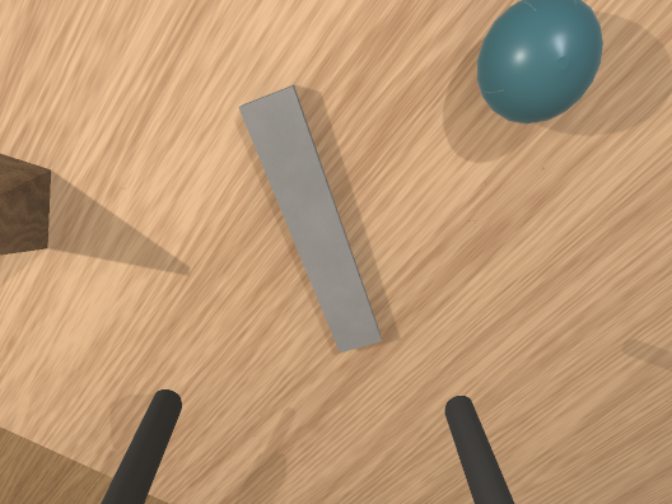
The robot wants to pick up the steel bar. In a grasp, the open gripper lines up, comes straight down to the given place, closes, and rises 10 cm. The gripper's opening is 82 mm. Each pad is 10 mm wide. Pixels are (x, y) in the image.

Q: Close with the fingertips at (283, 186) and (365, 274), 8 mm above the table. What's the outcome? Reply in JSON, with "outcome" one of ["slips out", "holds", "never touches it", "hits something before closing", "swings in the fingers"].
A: {"outcome": "hits something before closing"}
